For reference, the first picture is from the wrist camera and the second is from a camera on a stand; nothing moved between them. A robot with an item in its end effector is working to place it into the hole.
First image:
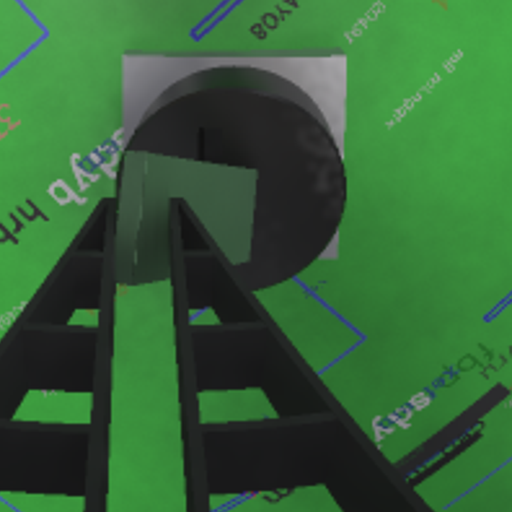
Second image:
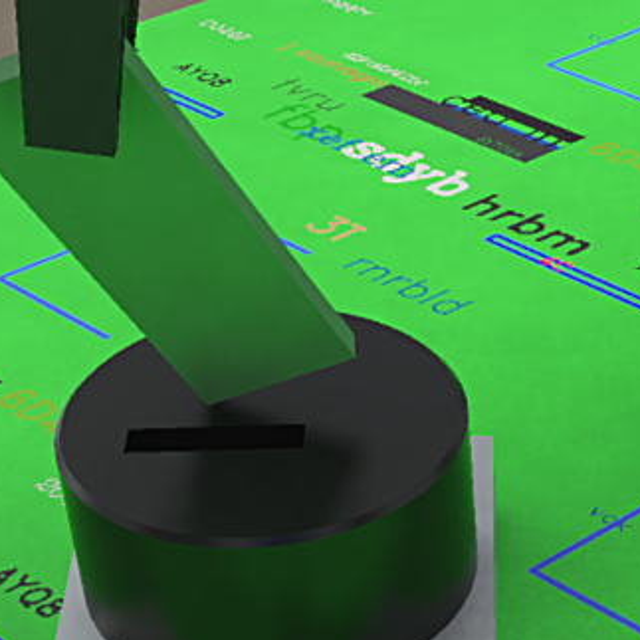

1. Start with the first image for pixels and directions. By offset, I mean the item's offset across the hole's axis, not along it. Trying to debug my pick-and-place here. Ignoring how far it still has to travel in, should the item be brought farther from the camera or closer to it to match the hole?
Closer
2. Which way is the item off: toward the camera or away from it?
Away from the camera, 9 mm.
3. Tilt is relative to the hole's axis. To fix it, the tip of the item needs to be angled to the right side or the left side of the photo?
It needs to be angled to the left side.
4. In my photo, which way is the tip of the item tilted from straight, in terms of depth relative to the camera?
Away from the camera
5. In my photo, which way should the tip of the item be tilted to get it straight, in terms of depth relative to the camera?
Toward the camera
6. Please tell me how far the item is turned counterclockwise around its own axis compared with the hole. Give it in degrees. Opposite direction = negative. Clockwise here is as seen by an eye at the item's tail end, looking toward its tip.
0
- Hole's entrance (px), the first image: (209, 174)
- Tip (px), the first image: (245, 214)
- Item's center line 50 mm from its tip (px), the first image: (169, 217)
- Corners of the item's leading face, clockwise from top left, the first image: (241, 169), (257, 169), (249, 260), (232, 259)
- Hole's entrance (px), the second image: (215, 438)
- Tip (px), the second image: (281, 370)
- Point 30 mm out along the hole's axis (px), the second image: (188, 260)
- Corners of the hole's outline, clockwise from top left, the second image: (128, 428), (305, 423), (303, 447), (123, 453)
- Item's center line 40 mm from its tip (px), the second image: (141, 203)
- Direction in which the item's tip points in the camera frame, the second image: [0.33, 0.44, 0.83]
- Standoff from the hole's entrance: 5 mm
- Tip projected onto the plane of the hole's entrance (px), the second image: (284, 398)
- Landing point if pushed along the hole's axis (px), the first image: (245, 207)
